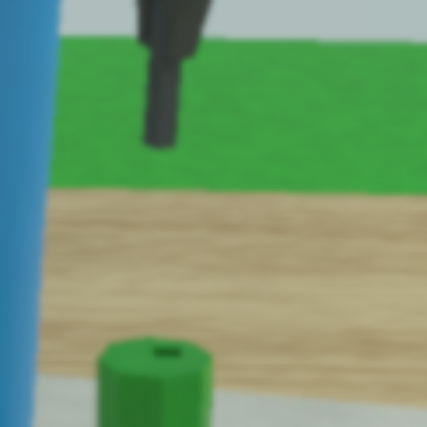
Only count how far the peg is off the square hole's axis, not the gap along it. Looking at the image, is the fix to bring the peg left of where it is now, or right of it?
The fix is to bring it right.
